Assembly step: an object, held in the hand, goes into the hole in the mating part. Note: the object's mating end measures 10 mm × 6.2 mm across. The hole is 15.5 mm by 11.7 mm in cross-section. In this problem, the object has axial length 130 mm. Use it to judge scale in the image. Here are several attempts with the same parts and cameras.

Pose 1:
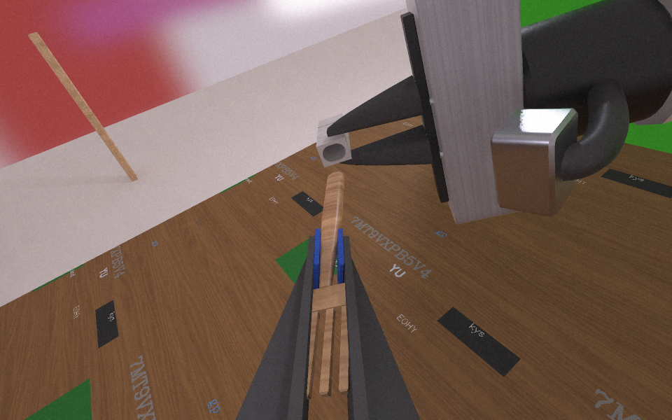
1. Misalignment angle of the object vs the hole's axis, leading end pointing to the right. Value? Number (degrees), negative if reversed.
3
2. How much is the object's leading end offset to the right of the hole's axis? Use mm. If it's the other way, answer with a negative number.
1
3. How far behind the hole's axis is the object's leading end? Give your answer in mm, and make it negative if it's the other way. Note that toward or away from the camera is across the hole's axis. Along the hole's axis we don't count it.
2
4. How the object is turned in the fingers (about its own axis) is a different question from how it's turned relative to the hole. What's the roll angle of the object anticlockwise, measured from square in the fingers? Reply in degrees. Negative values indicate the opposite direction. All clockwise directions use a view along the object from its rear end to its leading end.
20
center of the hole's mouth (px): x=334, y=152

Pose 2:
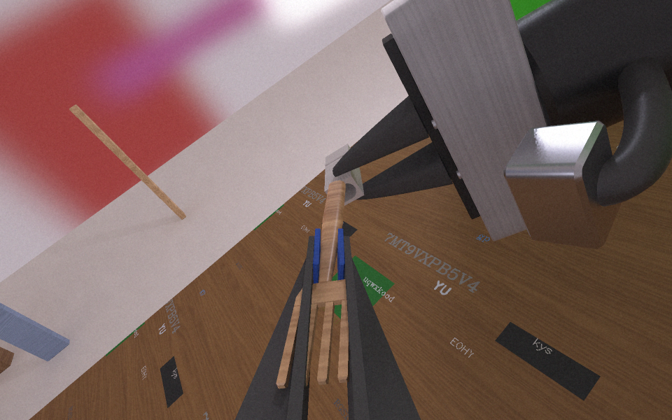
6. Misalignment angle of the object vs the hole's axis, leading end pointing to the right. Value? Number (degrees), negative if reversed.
4
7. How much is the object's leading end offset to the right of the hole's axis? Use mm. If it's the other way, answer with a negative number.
-4
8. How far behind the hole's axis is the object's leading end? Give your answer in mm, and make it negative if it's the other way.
-10
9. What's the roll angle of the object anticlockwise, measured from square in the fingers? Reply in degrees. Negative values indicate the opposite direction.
13
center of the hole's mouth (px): x=344, y=193

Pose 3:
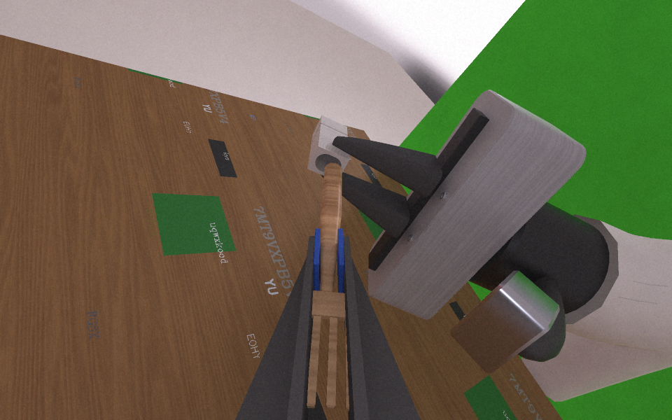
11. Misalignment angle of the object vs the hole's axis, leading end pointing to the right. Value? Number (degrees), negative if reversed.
1
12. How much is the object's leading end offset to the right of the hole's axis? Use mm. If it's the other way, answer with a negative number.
3
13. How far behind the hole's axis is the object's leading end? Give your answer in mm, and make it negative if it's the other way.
0
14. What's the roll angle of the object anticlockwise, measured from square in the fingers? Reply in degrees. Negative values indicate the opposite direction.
-5
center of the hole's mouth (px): x=328, y=164

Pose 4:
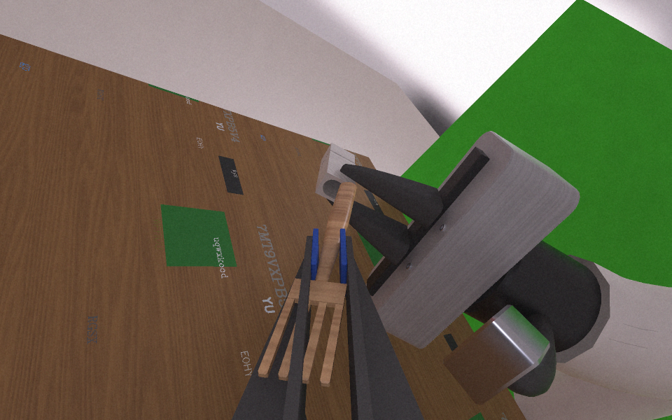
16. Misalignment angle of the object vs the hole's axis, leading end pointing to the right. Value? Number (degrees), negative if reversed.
6
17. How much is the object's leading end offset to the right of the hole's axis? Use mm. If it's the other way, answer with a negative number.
8
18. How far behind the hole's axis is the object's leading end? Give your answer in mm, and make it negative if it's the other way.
-5
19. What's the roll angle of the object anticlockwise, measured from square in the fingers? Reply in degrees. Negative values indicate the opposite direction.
0
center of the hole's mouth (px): x=335, y=189

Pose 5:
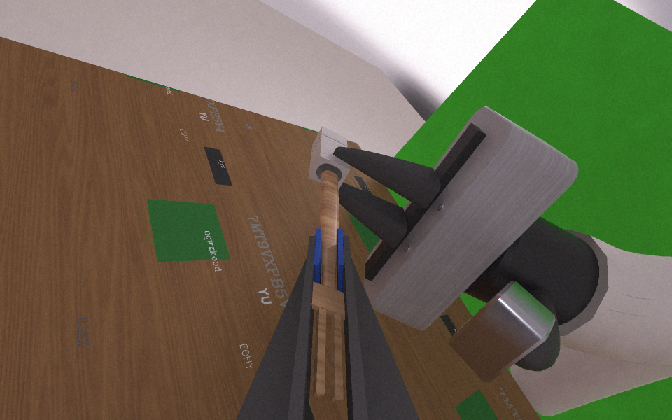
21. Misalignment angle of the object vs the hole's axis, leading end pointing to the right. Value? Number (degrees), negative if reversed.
0
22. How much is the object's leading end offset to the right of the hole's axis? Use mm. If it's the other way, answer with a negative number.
0
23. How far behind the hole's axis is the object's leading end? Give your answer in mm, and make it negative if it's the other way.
0
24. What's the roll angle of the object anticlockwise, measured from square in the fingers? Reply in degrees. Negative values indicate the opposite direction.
-27
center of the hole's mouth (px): x=329, y=173

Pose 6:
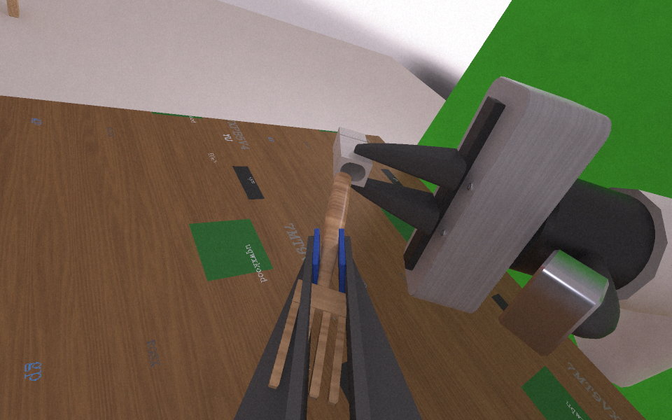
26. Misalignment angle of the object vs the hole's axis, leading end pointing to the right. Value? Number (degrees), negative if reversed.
6
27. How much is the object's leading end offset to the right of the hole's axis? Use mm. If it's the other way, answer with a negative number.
-6
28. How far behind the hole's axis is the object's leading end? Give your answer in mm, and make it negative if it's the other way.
-1
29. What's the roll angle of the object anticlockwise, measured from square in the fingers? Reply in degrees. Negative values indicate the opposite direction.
-17
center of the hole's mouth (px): x=352, y=172

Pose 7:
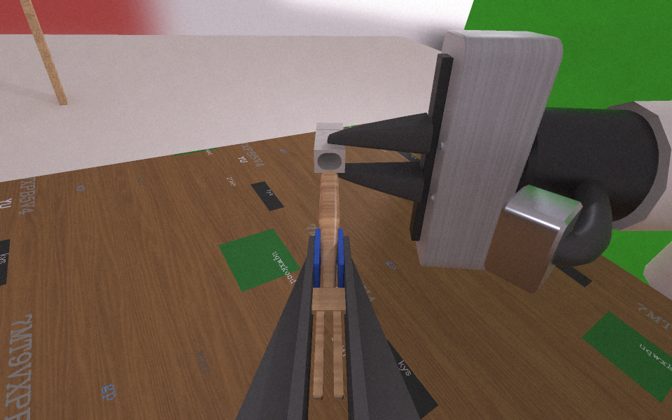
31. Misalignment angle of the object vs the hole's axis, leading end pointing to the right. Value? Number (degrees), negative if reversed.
0
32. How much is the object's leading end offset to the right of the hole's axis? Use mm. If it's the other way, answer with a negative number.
0
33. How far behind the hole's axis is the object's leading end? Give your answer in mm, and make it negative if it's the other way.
0
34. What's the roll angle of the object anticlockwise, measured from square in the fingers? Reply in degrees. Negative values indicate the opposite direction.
0
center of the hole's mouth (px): x=329, y=161
